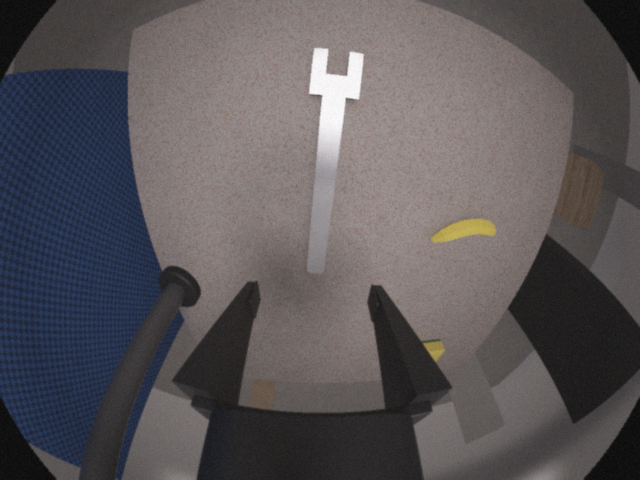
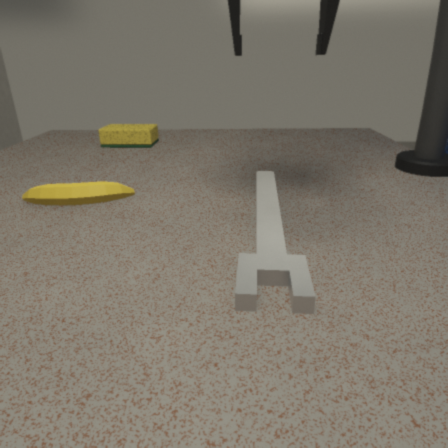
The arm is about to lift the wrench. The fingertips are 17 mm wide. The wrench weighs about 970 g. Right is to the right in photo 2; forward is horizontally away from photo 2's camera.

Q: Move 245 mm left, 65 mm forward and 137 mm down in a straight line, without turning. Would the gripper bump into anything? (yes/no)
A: no
